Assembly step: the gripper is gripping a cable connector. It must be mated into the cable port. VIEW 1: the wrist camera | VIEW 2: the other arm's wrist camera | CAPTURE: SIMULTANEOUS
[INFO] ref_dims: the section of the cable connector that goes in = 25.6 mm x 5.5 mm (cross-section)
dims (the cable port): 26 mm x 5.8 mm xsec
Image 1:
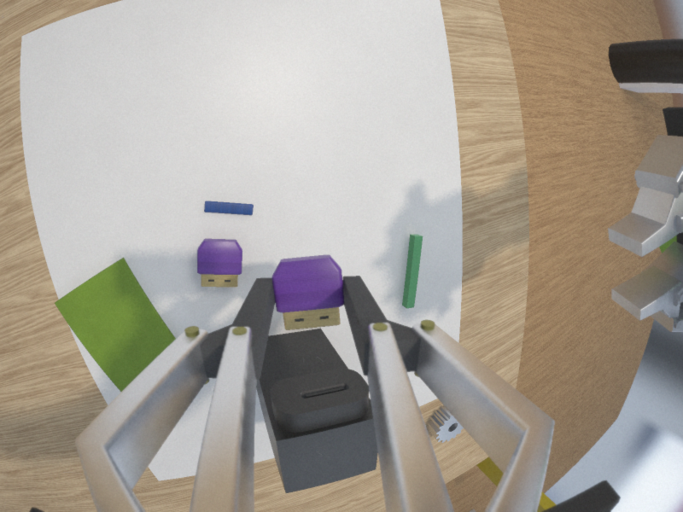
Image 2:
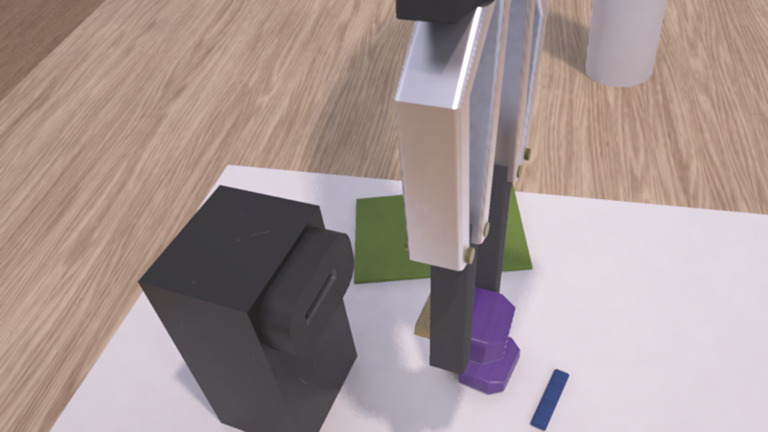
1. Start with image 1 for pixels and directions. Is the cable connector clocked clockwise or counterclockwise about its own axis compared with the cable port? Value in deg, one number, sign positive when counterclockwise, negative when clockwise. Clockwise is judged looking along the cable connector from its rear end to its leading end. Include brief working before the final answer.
Across its leading end, its midline runs from (285, 328) to (340, 322)
Matched to the cable port, that would run from (285, 331) to (338, 320)
So it's rolled about 15° clockwise
So: -15
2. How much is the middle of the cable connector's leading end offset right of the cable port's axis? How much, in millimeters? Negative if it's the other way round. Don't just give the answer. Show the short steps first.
Leading end at (312, 325), cable port at (325, 390)
Gap along the axis ≈ 40.4 mm
Pushed straight in, it lands at (315, 393)
Its miss has a component of 10.0 px left
Scale that way ≈ 1.92 px/mm
Offset = 10.0 / 1.92 = 5.2 mm
So: -5.2
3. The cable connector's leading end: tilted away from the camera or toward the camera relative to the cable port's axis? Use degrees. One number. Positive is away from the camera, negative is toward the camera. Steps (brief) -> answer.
If it were straight, the cable connector would be seen about 62° from end-on
It's seen about 67° from end-on
Its rear end leans 67 - 62 = 5° away from the camera, so its leading end points toward the camera
So: -5
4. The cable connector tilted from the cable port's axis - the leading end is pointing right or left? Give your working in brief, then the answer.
Leading end at (312, 325)
30 mm back along its center line: (305, 262)
If it were straight, that would be at (311, 263)
The difference has a component of 5.6 px left
At about 2.3 px/mm, that's 5.6 / 2.3 = 2.4 mm
Its rear end leans asin(2.4 / 30) = 5° that way, so its leading end points right
So: right
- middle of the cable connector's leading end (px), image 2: (424, 309)
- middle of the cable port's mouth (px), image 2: (321, 295)
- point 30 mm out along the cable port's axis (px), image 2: (392, 314)
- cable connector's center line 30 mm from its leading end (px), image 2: (504, 331)
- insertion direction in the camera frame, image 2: [-0.92, -0.19, 0.35]
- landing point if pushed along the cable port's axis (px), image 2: (327, 284)
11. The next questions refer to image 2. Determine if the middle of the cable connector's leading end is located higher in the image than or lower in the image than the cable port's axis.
higher
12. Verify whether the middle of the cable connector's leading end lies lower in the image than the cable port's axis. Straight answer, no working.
no
